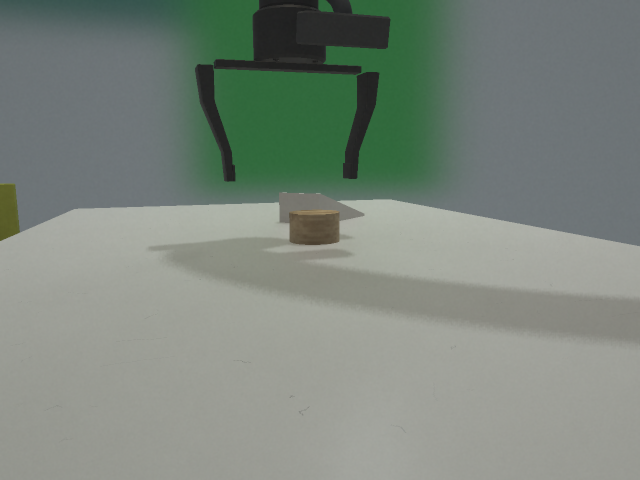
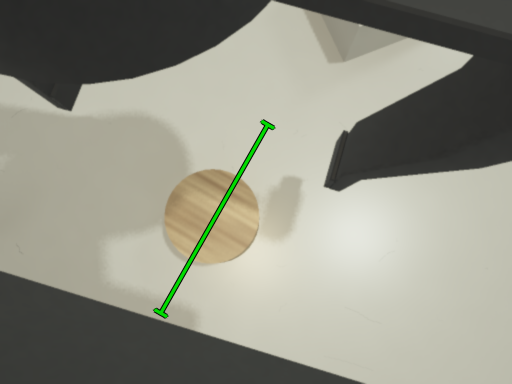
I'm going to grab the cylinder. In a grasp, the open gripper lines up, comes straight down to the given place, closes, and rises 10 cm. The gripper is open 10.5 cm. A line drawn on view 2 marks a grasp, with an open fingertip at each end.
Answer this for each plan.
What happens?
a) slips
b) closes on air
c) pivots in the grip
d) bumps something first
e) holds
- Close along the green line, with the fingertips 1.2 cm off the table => e
